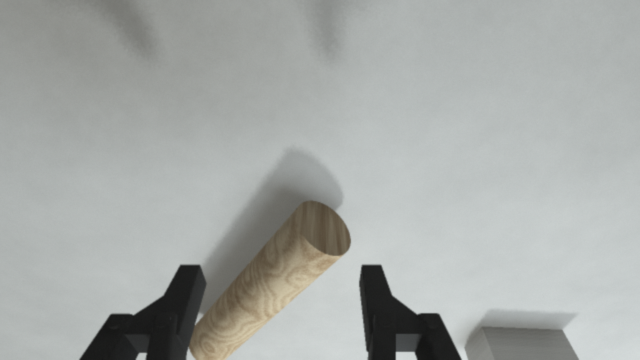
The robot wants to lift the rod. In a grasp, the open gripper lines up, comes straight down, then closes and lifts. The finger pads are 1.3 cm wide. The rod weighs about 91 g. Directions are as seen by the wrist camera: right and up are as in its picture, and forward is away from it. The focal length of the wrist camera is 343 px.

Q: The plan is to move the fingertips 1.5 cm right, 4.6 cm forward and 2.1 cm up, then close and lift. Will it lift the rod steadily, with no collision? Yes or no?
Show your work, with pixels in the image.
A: Open fingertips: (261, 209) and (377, 209)
Their height above the table: 1.3 cm
Way in: clear.
The fingers overlap it by 2.1 cm from their tips.
They meet a corner or a slope.
That's too steep for friction to hold.
Answer: No
